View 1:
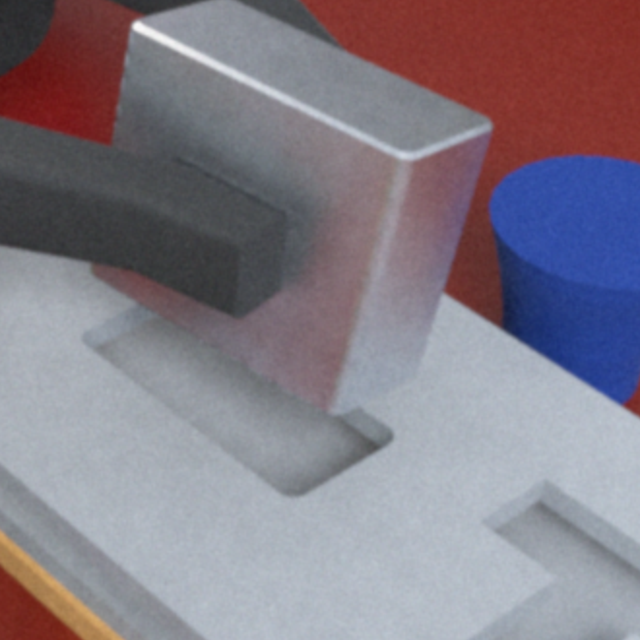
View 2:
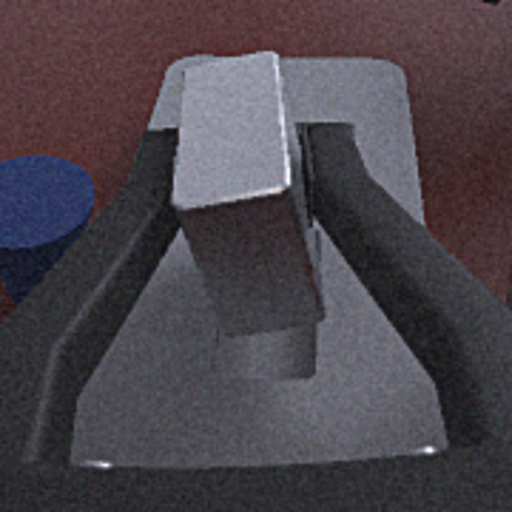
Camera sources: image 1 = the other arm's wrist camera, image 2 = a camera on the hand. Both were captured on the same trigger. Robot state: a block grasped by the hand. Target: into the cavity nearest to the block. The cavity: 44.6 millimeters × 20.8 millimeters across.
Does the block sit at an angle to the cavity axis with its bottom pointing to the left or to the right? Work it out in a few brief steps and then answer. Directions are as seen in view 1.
Bottom at (250, 323)
30 mm back along its center line: (299, 114)
If it were straight, that would be at (269, 128)
The difference has a component of 29.1 px to the right
At about 8.13 px/mm, that's 29.1 / 8.13 = 3.6 mm
Its upper end leans asin(3.6 / 30) = 7° that way, so its bottom points to the left
Answer: Left

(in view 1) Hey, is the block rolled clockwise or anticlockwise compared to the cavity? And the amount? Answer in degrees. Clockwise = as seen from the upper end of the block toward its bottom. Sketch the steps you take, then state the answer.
Across its bottom, its midline runs from (133, 257) to (376, 395)
Matched to the cavity, that would run from (145, 253) to (364, 401)
So it's rolled about 7° anticlockwise
Answer: 7° anticlockwise

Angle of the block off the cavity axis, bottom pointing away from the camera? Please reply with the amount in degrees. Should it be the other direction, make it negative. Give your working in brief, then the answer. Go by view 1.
Bottom at (250, 323)
30 mm back along its center line: (299, 114)
If it were straight, that would be at (269, 128)
The difference has a component of 20.2 px further from the camera
At about 4.36 px/mm, that's 20.2 / 4.36 = 4.6 mm
Its upper end leans asin(4.6 / 30) = 9° that way, so its bottom points nearer to the camera
Answer: -9

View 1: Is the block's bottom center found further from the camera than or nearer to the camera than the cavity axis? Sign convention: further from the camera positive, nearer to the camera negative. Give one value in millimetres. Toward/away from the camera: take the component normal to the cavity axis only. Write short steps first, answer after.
View 1: bottom at (250, 323), cavity at (233, 385)
View 2: bottom at (270, 252), cavity at (270, 296)
Let g be the gap along the axis, d the offset away from view 1's camera, and s the offset to the right in view 1
s ≈ 1.4 mm
In view 1 it looks 8.4 mm out along the axis: 0.77 g + 0.64 d = 8.4
In view 2 it looks 9.3 mm out along the axis: 0.66 g - 0.47 d + 0.59 s = 9.3
Solving: g = 11.9 mm, d = -1.3 mm
Answer: -1.3

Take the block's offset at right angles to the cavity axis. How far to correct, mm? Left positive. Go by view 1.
1.4 mm

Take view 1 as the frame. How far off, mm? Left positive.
-1.4 mm

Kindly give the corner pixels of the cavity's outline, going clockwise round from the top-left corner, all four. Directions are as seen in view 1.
(74, 336), (182, 281), (401, 436), (291, 502)

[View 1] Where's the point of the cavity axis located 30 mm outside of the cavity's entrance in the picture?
(250, 203)

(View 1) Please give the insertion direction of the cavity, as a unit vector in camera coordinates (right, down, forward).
[-0.01, 0.70, 0.71]

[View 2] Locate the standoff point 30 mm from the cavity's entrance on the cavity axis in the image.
(268, 195)

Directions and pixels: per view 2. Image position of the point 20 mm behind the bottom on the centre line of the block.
(248, 183)

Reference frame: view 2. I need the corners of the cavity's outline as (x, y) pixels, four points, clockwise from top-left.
(233, 225), (320, 228), (315, 380), (210, 375)

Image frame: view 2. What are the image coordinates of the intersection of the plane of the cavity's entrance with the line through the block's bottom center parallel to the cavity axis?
(270, 290)

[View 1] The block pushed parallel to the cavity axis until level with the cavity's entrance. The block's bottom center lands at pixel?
(243, 391)

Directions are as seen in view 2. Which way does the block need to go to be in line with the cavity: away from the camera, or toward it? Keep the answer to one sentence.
It needs to go toward the camera.

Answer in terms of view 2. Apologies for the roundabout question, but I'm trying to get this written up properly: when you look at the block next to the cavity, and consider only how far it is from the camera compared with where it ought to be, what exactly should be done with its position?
Move it closer to the camera
